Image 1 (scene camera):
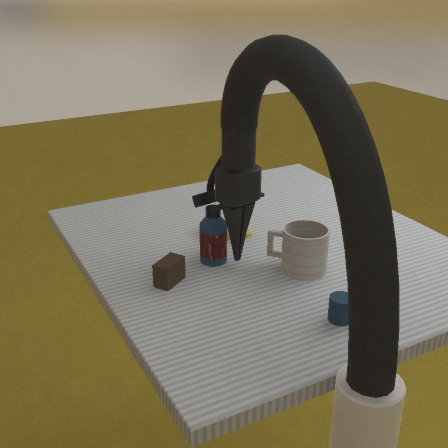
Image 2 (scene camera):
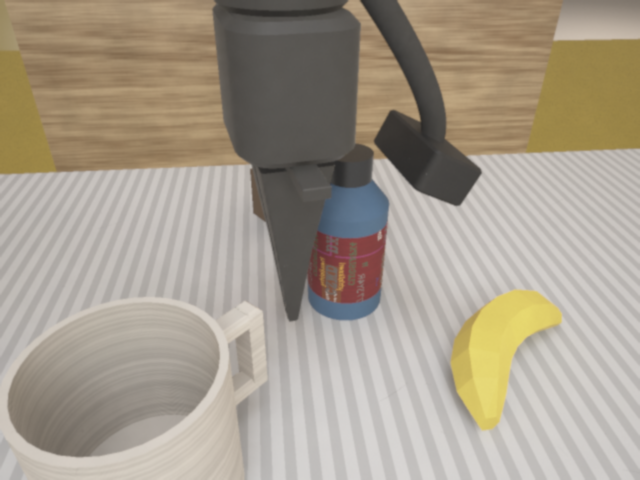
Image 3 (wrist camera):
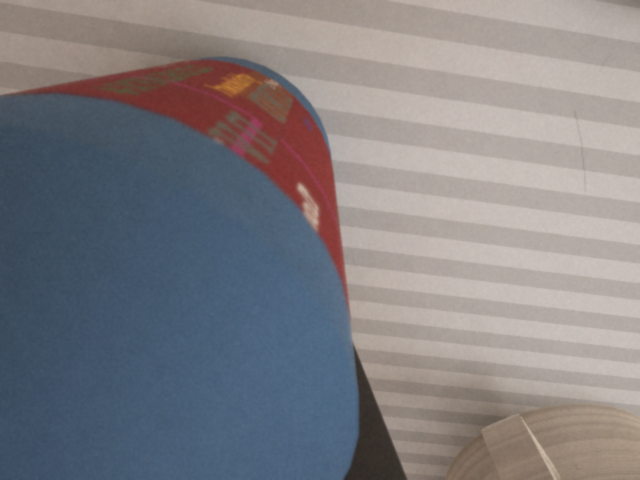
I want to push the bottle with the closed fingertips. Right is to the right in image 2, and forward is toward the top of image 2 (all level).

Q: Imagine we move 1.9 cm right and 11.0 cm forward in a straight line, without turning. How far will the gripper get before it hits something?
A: About 1.6 cm
